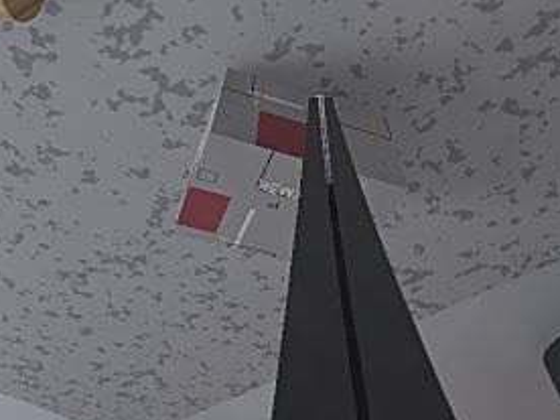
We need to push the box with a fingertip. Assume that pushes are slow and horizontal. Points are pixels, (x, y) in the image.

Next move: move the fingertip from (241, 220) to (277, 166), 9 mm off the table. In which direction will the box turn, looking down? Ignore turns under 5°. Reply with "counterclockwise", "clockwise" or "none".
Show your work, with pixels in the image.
In the image, it goes mostly up.
The center of mass is at (286, 171). Projected to the push's height, it's at (287, 151).
The push's line passes through the center of mass.
Pushing up, through the center of mass, slides it with almost no turn.
Answer: none
